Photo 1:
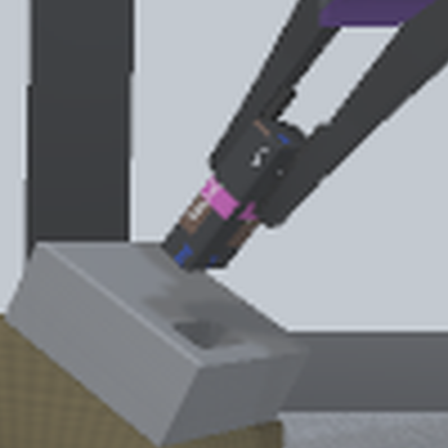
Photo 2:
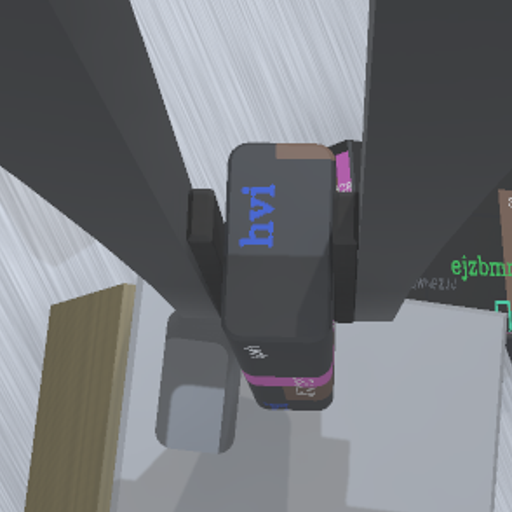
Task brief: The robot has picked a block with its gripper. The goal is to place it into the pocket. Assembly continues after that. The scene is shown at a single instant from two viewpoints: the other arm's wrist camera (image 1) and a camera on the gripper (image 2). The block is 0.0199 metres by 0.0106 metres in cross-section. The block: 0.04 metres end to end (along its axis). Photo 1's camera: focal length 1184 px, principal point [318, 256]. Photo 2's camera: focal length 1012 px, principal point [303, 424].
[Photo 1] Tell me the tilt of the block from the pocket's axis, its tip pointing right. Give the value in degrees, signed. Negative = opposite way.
-11
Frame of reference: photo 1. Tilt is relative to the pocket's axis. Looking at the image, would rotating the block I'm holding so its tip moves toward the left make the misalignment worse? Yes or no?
Yes
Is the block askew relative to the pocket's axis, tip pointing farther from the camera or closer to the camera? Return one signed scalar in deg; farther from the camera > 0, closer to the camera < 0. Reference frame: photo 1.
+7
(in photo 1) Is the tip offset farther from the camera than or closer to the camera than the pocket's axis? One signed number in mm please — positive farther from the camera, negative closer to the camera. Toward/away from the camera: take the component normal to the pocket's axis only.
+1
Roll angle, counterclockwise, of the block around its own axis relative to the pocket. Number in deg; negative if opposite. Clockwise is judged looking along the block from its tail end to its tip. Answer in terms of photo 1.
+4
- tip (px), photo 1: [193, 256]
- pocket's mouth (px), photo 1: [208, 334]
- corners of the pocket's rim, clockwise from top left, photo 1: [167, 323], [215, 319], [248, 343], [201, 349]
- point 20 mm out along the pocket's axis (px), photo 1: [242, 266]
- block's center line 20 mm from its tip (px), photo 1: [239, 196]
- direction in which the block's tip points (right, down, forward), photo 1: [-0.59, 0.73, 0.35]
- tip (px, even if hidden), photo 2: [295, 337]
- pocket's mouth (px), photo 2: [200, 380]
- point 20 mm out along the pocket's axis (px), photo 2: [214, 356]
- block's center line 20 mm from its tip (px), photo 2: [288, 296]
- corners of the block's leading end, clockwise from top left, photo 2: [262, 268], [333, 270], [330, 408], [257, 406]
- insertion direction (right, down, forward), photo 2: [-0.19, 0.11, 0.98]
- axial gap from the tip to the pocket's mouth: 16 mm
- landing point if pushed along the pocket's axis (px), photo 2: [276, 358]
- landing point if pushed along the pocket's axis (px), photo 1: [166, 311]
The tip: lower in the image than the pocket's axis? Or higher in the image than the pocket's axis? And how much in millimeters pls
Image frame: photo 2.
4 mm higher
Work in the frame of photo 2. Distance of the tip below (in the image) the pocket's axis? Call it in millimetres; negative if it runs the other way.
-4
